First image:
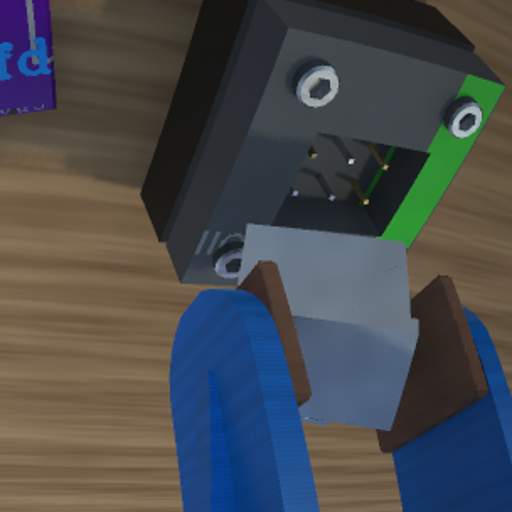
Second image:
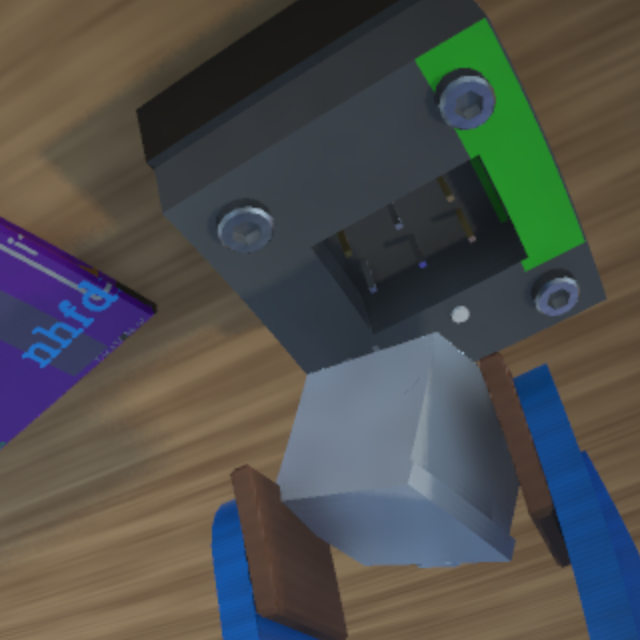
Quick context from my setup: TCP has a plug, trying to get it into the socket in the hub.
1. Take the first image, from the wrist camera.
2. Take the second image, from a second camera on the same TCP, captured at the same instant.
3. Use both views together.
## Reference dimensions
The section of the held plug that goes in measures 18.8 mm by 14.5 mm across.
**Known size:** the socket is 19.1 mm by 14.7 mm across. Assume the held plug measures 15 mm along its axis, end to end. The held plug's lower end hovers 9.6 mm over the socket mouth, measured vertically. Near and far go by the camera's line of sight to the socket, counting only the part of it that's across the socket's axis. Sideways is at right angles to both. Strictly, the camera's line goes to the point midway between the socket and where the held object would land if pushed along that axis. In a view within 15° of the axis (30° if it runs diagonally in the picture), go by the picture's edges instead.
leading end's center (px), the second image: (417, 389)
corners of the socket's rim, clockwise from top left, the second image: (310, 247), (479, 154), (528, 257), (373, 334)
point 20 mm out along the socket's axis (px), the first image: (425, 314)
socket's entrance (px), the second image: (424, 251)
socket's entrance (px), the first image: (353, 188)
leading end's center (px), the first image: (321, 280)
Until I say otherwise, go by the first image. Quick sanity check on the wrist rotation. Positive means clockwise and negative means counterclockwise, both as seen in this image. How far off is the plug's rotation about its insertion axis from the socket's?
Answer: -22°
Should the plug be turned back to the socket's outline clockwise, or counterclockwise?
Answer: clockwise
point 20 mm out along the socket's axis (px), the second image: (486, 414)
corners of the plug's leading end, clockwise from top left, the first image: (247, 222), (404, 240), (386, 334), (244, 315)
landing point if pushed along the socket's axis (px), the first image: (292, 223)
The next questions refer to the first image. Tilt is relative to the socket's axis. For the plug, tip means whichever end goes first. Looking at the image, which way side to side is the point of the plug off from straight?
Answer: Right
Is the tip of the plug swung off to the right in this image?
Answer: Yes.
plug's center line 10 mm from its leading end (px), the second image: (395, 483)
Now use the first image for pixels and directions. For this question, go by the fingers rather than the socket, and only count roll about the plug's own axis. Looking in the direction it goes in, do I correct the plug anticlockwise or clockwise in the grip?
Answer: clockwise
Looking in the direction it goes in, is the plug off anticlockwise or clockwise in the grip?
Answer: anticlockwise
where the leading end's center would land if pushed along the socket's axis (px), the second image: (395, 318)
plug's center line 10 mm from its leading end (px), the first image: (317, 339)
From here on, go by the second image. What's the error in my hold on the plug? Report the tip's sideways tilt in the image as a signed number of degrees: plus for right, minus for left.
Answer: 27°
